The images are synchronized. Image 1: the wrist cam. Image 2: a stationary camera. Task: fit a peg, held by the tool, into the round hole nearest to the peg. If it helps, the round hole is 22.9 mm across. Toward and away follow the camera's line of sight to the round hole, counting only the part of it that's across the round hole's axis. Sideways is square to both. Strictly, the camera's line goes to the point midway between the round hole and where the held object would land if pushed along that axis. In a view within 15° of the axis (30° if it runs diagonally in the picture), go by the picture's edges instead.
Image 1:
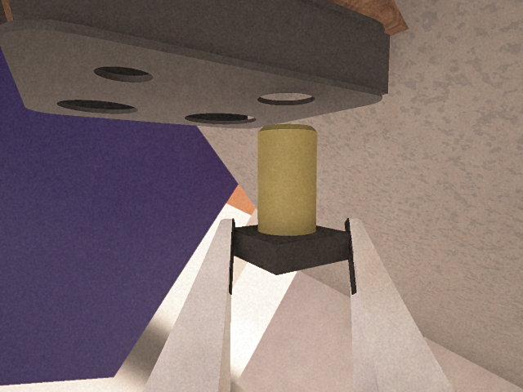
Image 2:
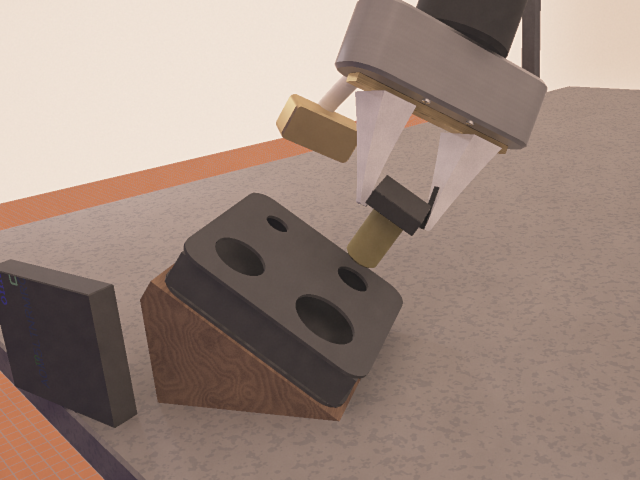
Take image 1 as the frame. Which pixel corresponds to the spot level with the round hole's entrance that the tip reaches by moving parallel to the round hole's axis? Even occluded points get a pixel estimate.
x=287, y=95
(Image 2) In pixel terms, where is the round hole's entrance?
x=353, y=278
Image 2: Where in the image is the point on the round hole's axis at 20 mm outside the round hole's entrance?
x=369, y=255
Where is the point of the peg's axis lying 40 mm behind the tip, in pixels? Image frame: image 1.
x=286, y=231
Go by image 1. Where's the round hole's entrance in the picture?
x=286, y=99
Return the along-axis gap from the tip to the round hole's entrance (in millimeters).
11.8 mm
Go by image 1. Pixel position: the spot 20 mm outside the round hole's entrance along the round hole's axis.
x=285, y=150
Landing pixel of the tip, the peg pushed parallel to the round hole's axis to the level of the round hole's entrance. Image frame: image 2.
x=350, y=271
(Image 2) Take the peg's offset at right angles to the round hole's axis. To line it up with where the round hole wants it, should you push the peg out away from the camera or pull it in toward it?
Pull in
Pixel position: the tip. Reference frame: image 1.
x=287, y=127
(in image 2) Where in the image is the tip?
x=360, y=258
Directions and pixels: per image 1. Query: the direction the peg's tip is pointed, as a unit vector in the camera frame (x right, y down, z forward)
[0.00, -0.99, -0.10]
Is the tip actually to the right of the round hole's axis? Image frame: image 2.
no
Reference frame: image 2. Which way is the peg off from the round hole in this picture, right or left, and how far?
Left, 4.1 mm
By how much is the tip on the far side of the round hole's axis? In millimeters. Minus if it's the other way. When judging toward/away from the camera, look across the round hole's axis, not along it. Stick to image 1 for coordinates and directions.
-7.4
